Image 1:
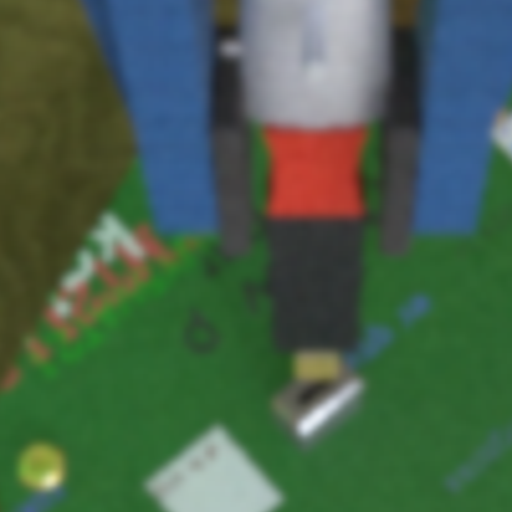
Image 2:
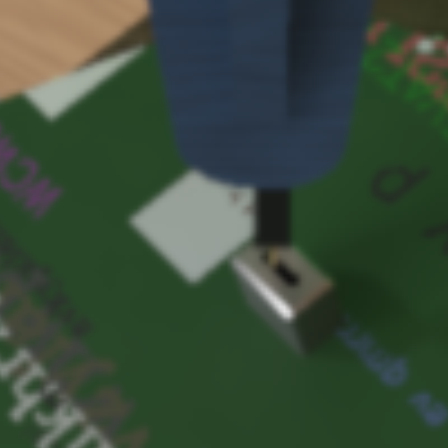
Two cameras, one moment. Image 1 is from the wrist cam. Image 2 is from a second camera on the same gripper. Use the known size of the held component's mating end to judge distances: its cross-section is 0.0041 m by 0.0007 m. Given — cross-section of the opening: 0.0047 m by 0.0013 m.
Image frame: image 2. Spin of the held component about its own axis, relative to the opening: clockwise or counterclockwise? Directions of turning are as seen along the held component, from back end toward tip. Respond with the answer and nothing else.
clockwise
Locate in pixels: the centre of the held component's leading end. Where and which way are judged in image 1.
(316, 375)
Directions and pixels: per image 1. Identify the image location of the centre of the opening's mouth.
(315, 389)
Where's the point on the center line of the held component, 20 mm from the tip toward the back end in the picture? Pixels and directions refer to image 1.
(315, 255)
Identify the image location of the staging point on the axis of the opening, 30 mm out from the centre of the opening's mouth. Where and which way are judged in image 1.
(305, 266)
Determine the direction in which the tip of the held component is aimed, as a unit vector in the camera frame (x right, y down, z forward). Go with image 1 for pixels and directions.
[0.00, 0.42, 0.91]
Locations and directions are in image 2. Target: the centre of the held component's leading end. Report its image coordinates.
(272, 246)
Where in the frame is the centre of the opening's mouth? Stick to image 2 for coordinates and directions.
(280, 268)
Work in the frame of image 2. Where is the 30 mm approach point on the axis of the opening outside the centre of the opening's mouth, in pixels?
(199, 44)
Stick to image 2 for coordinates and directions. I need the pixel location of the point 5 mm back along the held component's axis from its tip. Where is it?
(272, 214)
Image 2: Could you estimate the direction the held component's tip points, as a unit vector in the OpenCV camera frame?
[0.00, 0.42, 0.91]
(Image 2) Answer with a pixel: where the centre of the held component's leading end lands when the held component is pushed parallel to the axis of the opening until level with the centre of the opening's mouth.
(281, 269)
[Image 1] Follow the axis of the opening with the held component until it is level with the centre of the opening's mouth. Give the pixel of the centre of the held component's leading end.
(317, 388)
